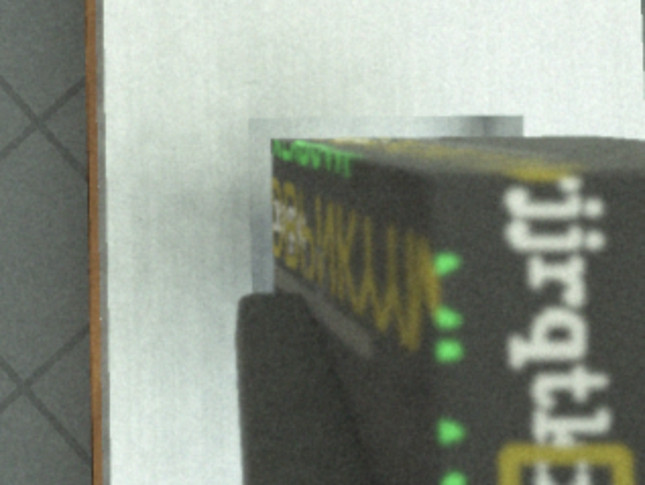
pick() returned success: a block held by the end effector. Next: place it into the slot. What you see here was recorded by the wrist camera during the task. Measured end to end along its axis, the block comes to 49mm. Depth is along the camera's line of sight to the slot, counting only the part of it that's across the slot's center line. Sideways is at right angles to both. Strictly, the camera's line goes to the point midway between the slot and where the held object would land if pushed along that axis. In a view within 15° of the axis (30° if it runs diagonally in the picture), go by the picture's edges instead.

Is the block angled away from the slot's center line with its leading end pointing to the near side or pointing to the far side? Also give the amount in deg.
far side, 1 degree

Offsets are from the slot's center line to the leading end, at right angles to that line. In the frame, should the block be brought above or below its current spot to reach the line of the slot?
Above

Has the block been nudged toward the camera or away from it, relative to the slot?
Toward it

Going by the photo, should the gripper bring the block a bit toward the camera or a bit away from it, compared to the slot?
A bit away from the camera, 3.7 mm.

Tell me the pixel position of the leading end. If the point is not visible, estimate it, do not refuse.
(435, 298)

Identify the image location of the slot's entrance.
(389, 254)

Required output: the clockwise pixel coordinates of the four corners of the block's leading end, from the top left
(274, 142), (588, 139), (598, 457), (281, 458)

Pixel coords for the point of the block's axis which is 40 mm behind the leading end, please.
(631, 403)

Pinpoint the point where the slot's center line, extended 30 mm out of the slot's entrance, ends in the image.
(482, 296)

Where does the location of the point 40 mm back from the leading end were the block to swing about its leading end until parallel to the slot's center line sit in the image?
(641, 401)

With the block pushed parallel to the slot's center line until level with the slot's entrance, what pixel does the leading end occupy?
(354, 258)
